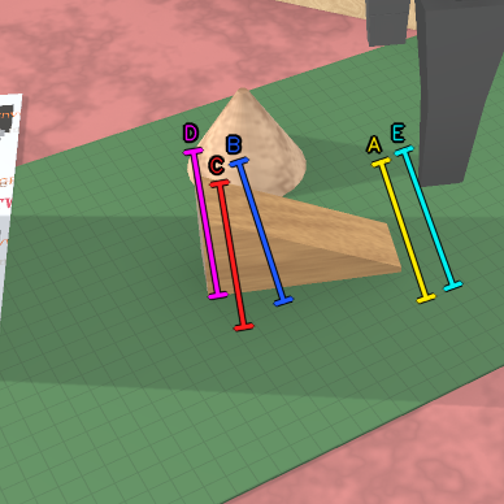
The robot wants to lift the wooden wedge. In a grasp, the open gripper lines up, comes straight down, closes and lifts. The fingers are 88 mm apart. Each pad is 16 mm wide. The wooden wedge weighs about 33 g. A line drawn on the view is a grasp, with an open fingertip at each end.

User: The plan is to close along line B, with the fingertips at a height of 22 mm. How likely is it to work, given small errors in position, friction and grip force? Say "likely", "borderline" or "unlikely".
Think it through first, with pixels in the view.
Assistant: Open fingertips: (238, 162) and (283, 301)
Way in: clear.
The fingers overlap it by 14 mm from their tips.
Width at the pads: 28 mm
Once gripped, the pads press on it head-on.
Weight: about 33 g
Center of mass: (272, 240), 5 mm horizontally from the middle of where it's gripped
The pads can hold that.
Answer: likely
